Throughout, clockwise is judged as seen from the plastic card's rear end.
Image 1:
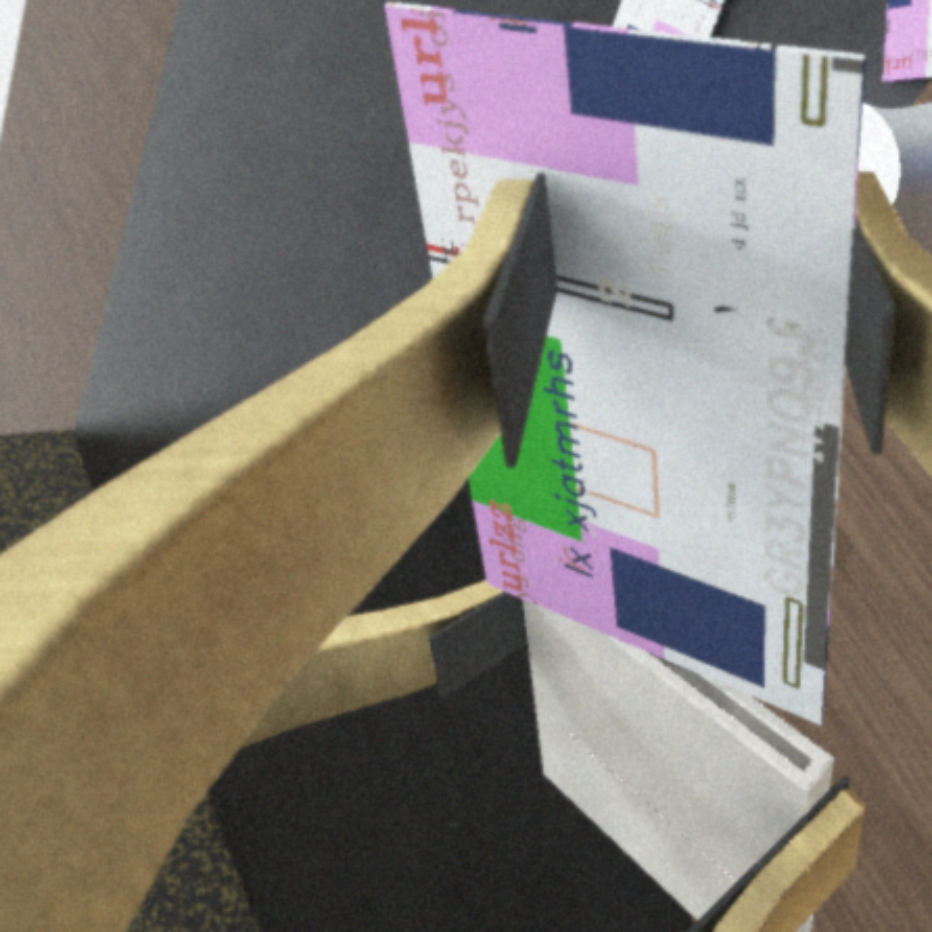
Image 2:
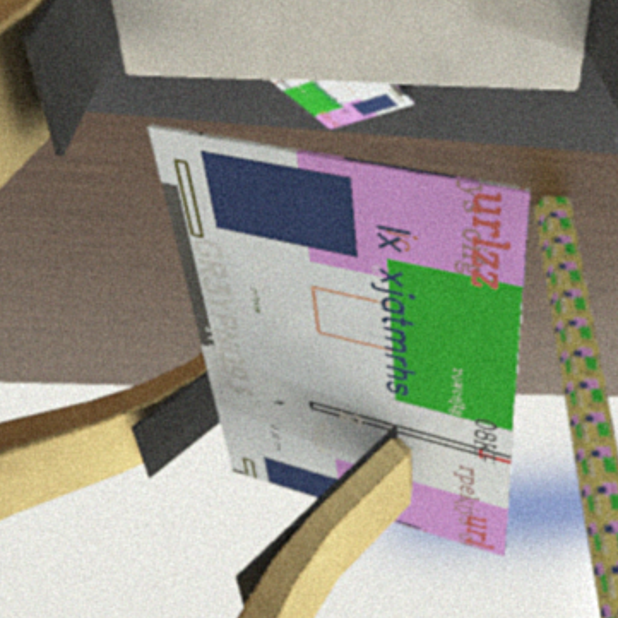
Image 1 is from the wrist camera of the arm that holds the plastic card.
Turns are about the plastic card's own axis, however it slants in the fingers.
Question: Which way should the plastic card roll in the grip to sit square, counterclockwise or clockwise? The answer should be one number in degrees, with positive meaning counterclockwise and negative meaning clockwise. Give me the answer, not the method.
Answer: +29
